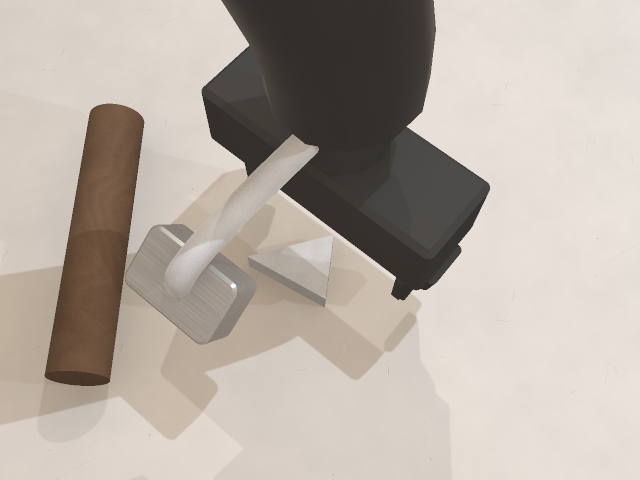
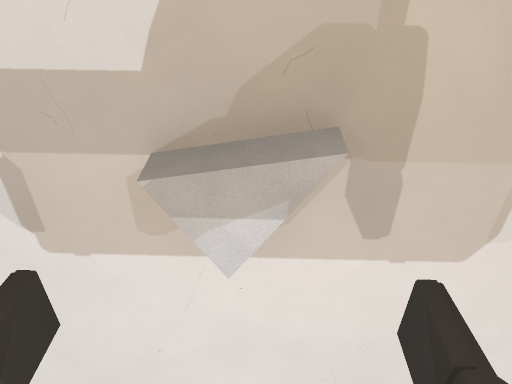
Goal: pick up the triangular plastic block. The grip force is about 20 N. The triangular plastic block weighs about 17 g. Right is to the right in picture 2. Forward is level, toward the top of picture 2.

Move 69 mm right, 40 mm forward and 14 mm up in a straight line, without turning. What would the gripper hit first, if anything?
Nothing
